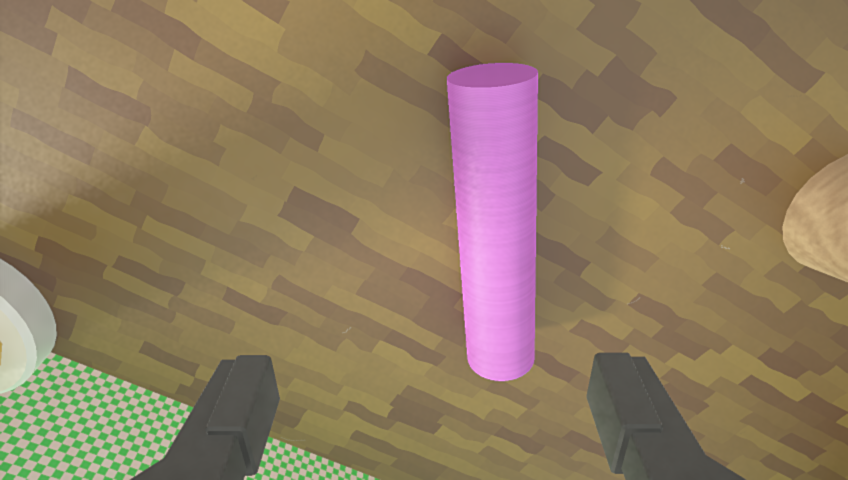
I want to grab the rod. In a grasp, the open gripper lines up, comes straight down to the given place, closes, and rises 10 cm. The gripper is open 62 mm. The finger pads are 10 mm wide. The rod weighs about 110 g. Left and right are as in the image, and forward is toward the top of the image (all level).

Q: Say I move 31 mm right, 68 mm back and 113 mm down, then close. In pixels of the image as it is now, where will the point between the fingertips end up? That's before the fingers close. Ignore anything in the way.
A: [499, 300]

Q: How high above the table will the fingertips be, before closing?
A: 31 mm

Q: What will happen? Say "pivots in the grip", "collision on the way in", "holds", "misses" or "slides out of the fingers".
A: slides out of the fingers
